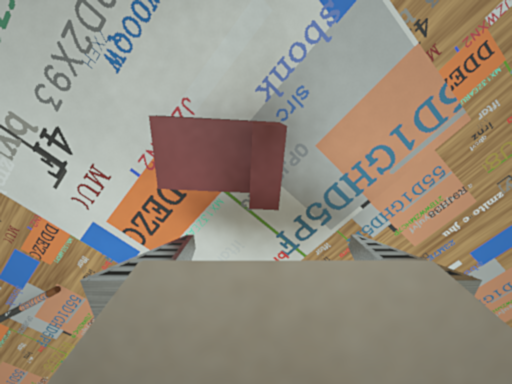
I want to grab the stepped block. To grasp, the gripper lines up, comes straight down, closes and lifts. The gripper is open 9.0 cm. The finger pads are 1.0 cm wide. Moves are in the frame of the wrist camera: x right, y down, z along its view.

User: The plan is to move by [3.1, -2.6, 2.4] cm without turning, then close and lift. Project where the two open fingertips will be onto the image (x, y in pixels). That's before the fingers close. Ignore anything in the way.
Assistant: [248, 196] and [378, 196]

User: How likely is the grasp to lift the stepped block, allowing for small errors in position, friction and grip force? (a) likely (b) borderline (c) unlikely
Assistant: b

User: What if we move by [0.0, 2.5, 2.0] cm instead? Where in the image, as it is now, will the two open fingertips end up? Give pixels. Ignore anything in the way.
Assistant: [203, 271] and [336, 271]

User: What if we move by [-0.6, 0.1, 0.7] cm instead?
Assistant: [188, 239] and [334, 239]

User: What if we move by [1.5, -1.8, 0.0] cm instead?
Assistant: [220, 209] and [374, 209]

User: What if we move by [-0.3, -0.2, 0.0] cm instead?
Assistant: [189, 238] and [344, 238]
